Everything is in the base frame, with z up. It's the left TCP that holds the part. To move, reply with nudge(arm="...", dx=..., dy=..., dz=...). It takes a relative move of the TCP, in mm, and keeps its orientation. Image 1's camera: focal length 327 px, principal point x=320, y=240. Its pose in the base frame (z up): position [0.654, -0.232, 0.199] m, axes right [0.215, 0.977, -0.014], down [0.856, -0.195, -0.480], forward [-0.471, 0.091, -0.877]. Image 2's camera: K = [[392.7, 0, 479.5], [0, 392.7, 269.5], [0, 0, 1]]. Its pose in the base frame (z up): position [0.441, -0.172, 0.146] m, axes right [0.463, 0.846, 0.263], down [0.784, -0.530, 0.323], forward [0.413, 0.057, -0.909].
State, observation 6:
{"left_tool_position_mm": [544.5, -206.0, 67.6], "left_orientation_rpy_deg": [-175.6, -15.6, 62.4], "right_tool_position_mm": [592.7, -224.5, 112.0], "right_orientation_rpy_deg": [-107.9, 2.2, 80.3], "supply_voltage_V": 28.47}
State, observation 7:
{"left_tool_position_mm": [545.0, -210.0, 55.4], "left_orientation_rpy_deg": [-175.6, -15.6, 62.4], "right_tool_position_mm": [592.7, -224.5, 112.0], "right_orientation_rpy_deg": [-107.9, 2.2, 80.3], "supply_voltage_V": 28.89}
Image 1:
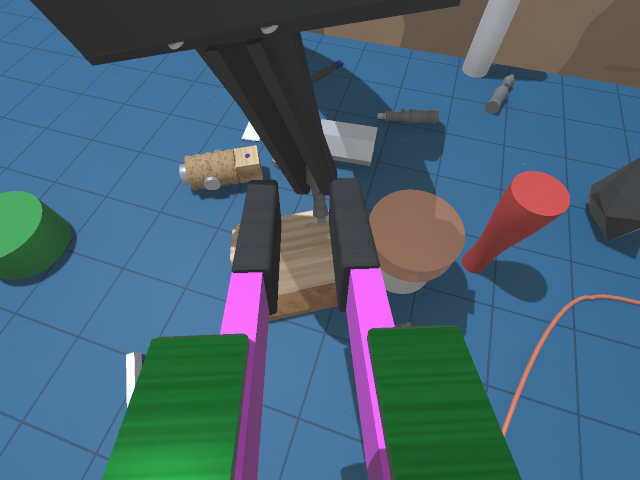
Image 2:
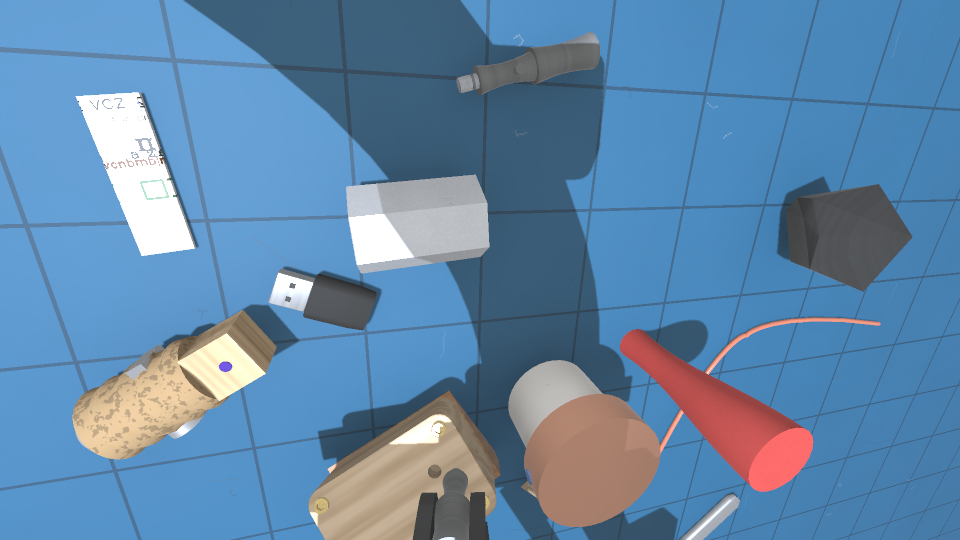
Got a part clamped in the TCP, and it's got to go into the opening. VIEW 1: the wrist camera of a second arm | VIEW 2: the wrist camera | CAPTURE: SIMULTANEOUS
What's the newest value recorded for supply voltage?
28.89 V
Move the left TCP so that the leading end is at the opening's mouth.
nudge(arm="left", dx=-2.9, dy=-6.7, dz=-4.0)
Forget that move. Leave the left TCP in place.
nudge(arm="left", dx=0.0, dy=0.0, dz=0.0)
